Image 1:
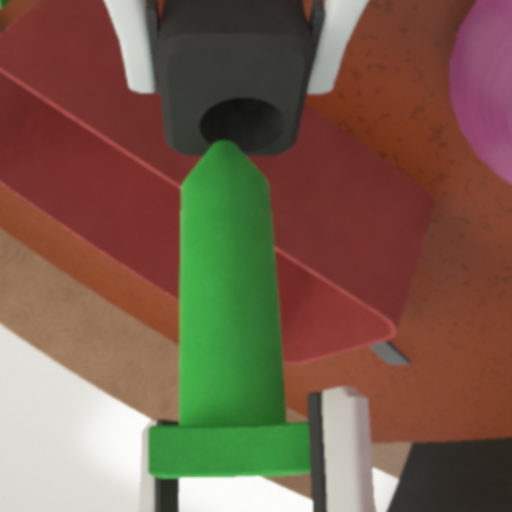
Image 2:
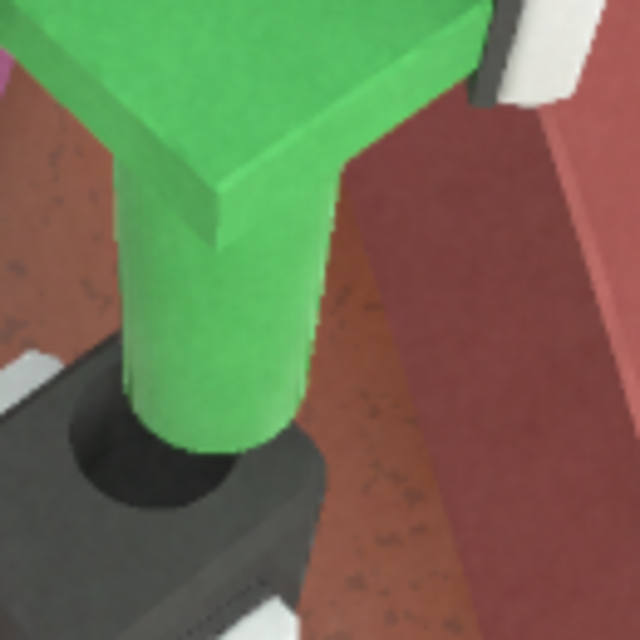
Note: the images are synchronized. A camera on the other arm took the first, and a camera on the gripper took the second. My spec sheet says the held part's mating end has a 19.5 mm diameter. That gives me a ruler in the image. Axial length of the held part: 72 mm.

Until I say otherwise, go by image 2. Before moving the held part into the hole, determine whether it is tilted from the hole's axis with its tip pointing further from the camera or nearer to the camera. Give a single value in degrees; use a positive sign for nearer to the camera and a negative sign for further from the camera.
1
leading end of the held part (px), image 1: (223, 147)
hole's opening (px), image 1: (242, 126)
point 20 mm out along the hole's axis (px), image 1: (245, 200)
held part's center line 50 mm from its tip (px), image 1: (231, 359)
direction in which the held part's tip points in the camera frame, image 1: [-0.02, -0.84, 0.55]
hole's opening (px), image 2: (156, 430)
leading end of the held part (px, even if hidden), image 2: (212, 421)
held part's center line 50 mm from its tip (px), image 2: (227, 155)
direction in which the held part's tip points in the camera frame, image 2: [0.00, 0.48, 0.88]
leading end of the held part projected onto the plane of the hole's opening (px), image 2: (211, 431)
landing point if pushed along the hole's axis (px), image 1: (223, 139)
